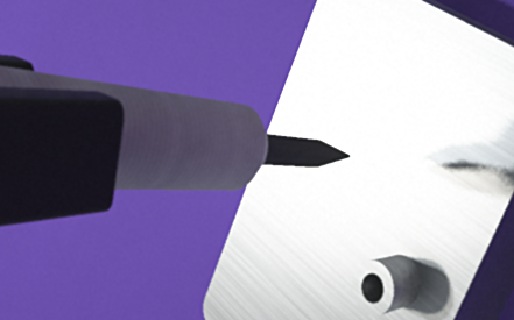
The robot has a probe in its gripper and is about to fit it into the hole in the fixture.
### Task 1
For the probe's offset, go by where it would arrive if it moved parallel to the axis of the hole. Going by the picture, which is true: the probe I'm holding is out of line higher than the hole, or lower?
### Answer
higher

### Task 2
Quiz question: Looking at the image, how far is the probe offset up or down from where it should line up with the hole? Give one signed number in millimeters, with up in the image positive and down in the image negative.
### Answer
+26.8 mm

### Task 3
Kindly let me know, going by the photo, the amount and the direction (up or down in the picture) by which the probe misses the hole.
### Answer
Up, 26.8 mm

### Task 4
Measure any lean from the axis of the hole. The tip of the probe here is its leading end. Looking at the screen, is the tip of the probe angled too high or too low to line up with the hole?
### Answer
Too low

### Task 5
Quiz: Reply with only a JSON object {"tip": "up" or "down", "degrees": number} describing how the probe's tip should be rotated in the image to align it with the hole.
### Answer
{"tip": "up", "degrees": 3}

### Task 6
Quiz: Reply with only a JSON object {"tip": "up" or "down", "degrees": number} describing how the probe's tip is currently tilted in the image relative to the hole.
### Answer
{"tip": "down", "degrees": 3}
